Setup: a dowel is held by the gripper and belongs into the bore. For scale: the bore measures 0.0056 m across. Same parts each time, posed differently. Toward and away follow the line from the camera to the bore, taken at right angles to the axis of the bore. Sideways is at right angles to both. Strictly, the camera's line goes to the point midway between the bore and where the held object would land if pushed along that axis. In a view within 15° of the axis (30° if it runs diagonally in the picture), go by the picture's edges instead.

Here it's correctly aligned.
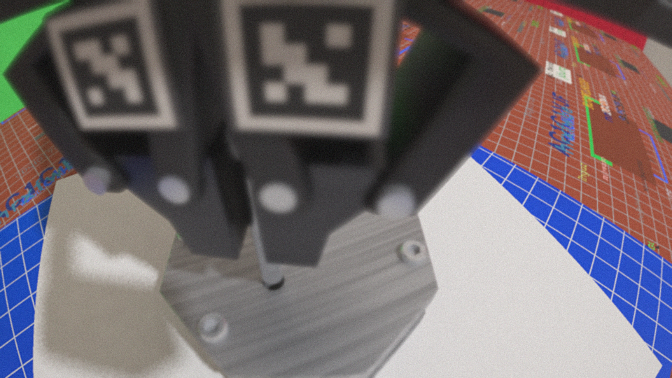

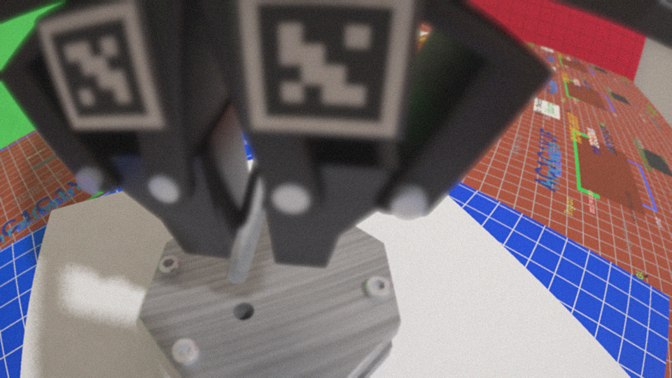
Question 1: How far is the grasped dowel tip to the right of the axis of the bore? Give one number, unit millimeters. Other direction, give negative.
1

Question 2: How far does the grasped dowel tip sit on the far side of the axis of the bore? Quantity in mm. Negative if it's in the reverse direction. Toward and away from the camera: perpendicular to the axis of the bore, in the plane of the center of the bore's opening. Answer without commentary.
2
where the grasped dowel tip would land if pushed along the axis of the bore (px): (244, 304)
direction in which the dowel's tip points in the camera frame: [-0.35, 0.72, 0.59]

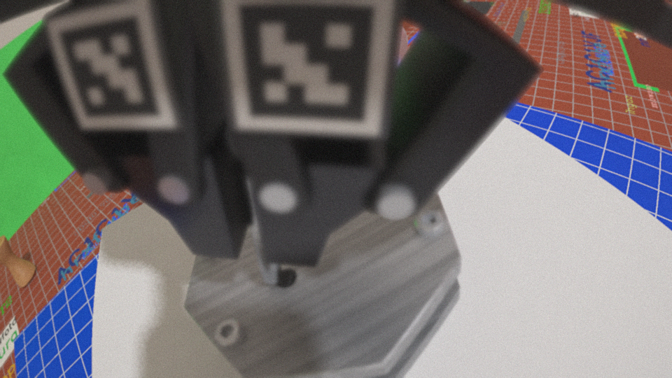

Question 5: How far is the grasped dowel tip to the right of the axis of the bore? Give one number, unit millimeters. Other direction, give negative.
-2

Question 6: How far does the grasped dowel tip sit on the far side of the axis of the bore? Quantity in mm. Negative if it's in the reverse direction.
2
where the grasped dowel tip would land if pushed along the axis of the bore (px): (274, 279)
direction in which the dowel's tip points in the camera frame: [-0.03, 0.73, 0.69]

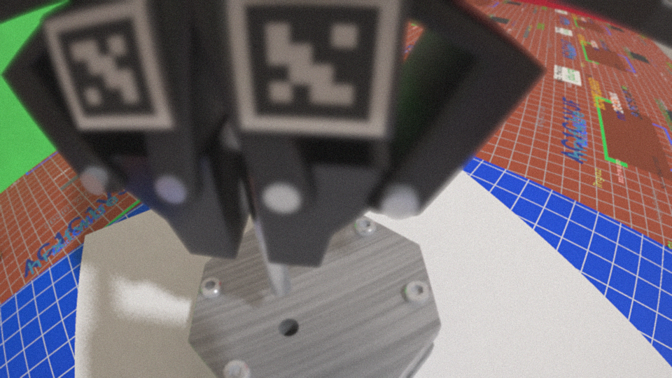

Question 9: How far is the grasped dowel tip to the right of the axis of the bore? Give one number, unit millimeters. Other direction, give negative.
2

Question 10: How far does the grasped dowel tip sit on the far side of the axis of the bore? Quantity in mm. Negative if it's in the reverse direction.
0
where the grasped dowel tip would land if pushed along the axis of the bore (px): (295, 324)
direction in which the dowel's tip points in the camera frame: [0.07, 0.85, 0.53]

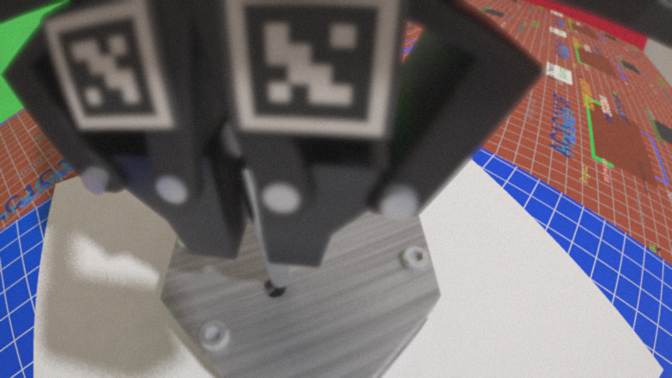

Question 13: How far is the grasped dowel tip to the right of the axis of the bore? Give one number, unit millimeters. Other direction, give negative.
2

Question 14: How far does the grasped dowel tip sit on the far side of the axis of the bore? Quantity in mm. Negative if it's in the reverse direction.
0
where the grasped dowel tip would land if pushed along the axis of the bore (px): (282, 285)
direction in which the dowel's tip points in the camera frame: [0.06, 0.76, 0.65]

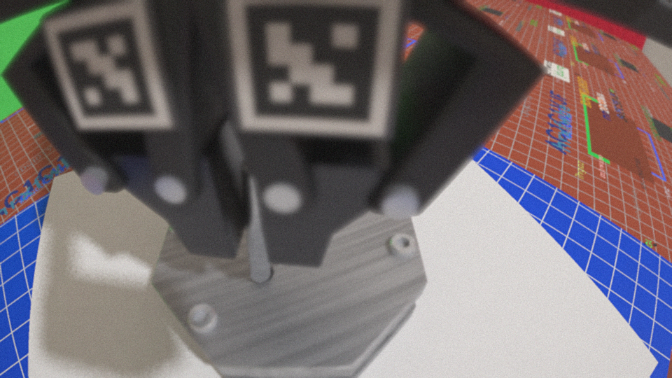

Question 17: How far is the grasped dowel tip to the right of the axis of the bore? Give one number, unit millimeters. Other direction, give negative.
-1

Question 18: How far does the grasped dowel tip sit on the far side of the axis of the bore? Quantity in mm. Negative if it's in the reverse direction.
-1
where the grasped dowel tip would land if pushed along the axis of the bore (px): (261, 277)
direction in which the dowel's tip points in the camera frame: [-0.14, 0.71, 0.69]

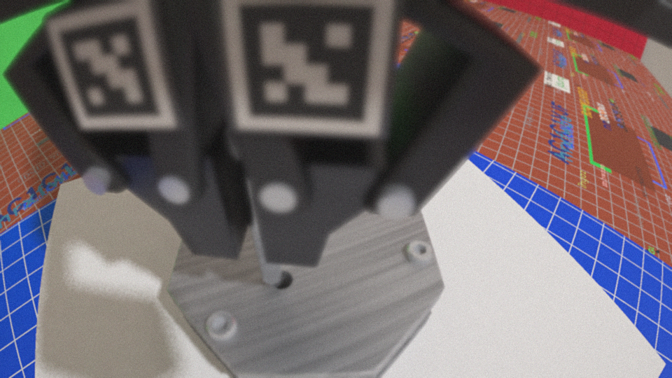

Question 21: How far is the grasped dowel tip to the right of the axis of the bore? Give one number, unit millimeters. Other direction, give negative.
-2

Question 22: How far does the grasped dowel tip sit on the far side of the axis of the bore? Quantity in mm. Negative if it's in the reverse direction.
0
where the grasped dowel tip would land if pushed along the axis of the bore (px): (273, 281)
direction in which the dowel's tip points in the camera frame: [-0.03, 0.73, 0.69]

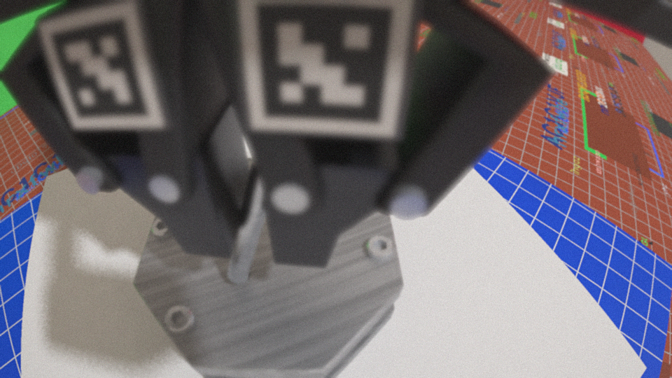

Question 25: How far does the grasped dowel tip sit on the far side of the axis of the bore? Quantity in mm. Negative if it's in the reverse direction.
-2
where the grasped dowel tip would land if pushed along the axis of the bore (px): (240, 282)
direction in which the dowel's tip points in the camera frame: [-0.34, 0.73, 0.60]
